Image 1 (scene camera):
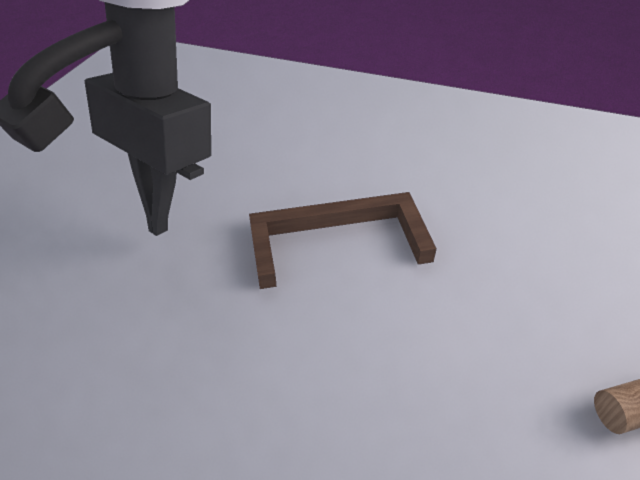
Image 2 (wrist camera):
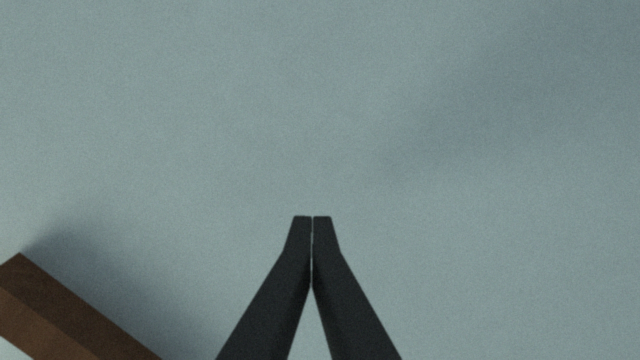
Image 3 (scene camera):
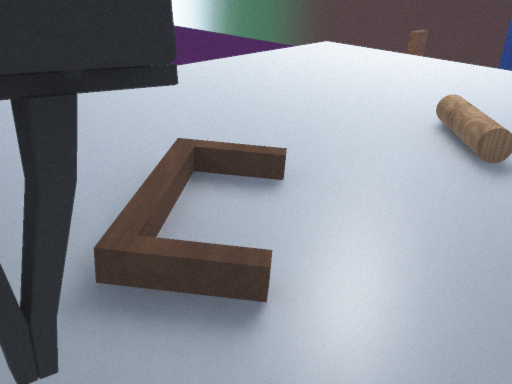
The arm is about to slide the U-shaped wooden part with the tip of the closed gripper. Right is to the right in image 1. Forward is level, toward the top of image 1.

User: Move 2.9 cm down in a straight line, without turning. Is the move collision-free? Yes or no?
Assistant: No
